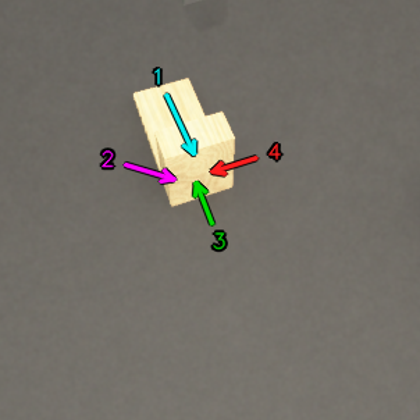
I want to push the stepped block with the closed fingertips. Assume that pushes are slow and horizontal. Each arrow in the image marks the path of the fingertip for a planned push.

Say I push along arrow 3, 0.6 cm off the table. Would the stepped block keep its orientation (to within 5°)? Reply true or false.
true
